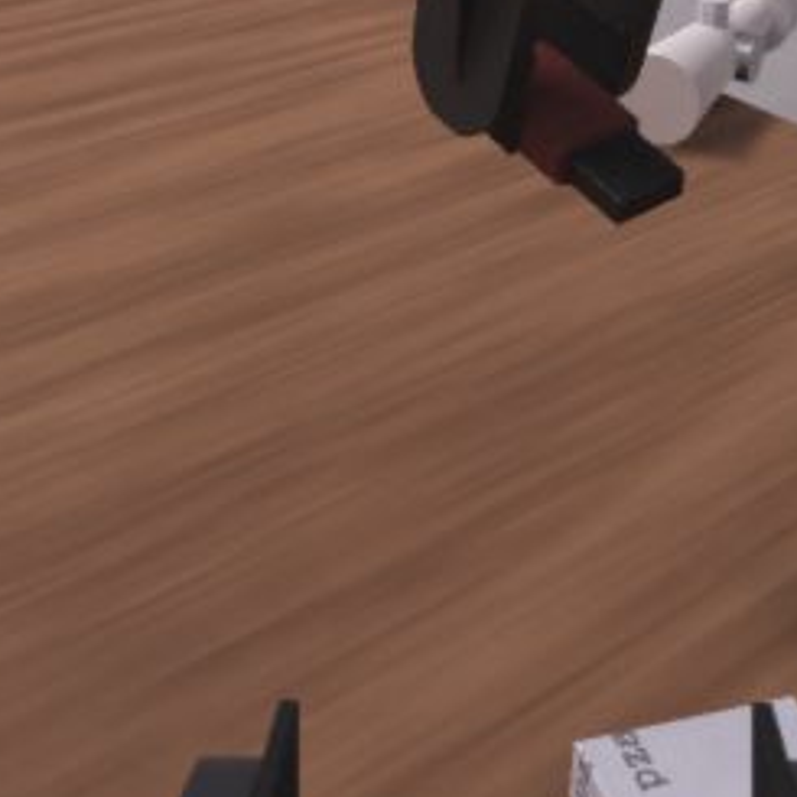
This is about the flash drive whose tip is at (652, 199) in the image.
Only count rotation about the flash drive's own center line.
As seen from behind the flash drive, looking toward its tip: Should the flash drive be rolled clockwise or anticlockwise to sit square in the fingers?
anticlockwise

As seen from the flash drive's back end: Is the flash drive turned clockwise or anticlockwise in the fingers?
clockwise
